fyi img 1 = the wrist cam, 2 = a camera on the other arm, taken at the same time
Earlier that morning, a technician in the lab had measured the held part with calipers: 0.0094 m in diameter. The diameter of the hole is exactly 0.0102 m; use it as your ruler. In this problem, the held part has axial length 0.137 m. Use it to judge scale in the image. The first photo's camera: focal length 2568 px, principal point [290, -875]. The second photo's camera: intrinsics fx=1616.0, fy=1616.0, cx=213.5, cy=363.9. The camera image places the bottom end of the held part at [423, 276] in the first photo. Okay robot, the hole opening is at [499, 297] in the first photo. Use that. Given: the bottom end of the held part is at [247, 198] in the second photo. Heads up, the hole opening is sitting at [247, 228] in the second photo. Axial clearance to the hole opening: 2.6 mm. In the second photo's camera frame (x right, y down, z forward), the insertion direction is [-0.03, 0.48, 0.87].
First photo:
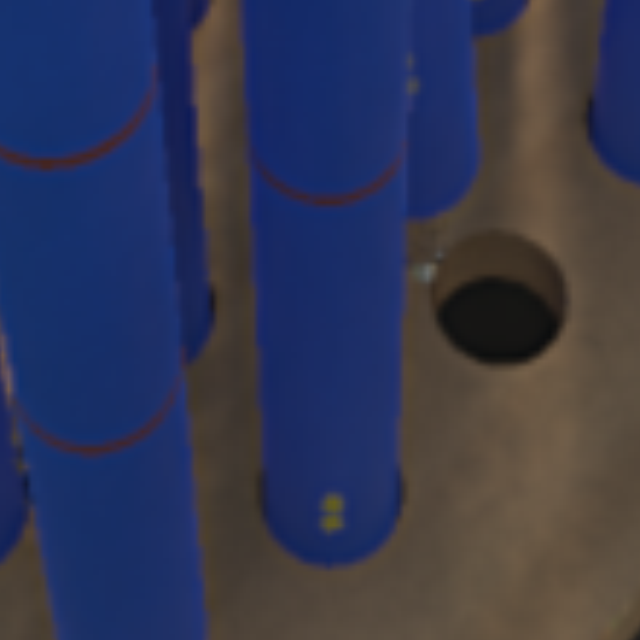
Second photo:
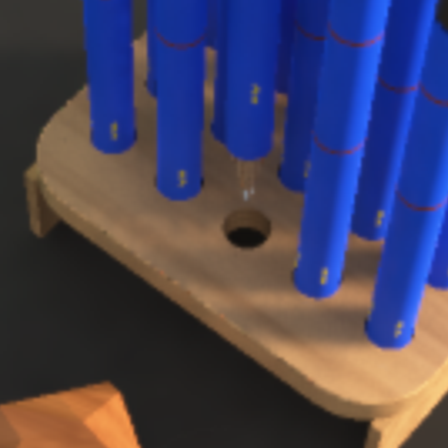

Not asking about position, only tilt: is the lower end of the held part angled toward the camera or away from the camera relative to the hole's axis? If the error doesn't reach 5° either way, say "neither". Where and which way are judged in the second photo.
neither
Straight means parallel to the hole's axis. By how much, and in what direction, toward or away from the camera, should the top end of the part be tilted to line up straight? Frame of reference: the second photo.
4° toward the camera
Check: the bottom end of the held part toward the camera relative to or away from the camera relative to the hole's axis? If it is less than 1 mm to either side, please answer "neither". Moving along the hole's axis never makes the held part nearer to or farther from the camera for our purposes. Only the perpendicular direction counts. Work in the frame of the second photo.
Away
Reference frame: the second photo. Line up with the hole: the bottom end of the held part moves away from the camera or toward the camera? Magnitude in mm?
Toward, 6 mm
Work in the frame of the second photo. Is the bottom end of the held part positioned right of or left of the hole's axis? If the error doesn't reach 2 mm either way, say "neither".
neither
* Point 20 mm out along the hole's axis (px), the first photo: [510, 157]
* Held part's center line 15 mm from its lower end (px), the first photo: [413, 175]
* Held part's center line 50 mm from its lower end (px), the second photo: [253, 27]
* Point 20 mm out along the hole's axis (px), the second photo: [251, 171]
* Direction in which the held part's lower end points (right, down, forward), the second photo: [-0.01, 0.54, 0.84]
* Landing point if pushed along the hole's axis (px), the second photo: [246, 205]
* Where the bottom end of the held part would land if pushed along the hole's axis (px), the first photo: [422, 293]
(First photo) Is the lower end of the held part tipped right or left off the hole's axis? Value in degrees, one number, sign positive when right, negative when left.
4
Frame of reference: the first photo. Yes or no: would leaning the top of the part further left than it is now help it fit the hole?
no
